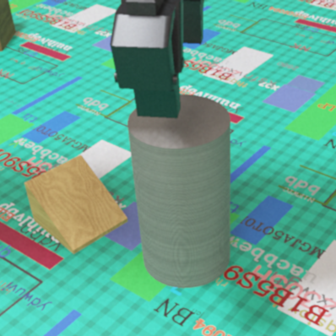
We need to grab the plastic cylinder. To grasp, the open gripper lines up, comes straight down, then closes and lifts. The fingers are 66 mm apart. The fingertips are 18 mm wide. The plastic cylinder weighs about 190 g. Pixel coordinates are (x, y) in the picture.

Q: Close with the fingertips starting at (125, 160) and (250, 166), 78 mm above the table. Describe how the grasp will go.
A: It's held firmly, and lifts cleanly.
